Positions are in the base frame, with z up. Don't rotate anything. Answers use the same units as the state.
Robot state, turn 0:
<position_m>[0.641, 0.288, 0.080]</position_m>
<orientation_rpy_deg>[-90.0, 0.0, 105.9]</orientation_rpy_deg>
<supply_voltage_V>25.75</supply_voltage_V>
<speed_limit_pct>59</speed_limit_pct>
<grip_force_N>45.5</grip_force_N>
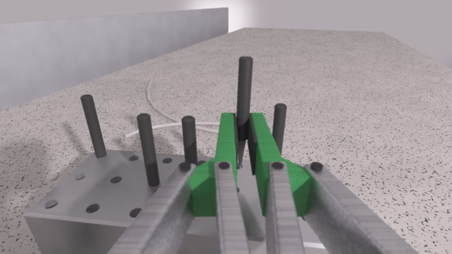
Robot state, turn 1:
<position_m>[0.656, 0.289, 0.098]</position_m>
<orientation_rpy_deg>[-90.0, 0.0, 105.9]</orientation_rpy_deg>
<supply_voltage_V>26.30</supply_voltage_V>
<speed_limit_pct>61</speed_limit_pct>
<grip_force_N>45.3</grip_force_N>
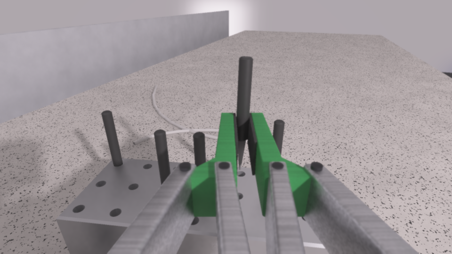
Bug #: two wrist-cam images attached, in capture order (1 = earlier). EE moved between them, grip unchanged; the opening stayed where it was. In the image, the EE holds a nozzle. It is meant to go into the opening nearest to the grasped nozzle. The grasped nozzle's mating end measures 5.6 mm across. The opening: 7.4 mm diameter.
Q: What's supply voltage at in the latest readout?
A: 26.30 V
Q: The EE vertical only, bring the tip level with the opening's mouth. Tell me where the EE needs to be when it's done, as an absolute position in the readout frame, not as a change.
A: [0.656, 0.289, 0.069]
